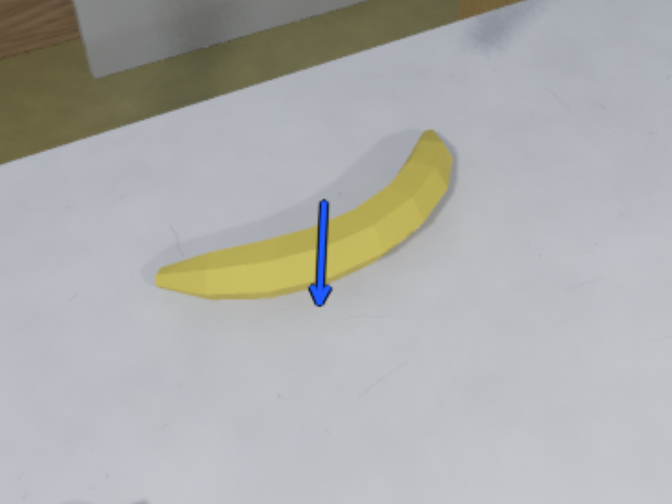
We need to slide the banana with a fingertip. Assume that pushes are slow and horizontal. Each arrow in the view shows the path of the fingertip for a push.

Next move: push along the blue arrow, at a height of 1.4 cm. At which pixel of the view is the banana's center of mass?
[349, 225]

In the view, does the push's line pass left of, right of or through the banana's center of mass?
Left of it

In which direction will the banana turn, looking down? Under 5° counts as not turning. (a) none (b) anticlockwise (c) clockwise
b
